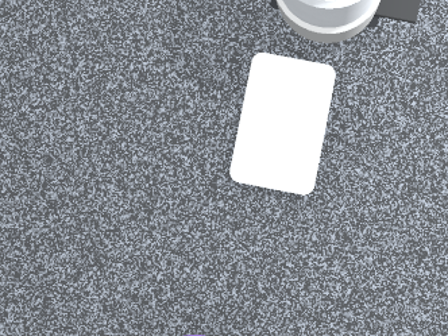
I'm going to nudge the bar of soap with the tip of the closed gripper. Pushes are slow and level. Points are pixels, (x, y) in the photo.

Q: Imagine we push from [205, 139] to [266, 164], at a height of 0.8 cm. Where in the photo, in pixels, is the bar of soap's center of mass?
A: [283, 123]

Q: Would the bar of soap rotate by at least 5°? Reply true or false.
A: true
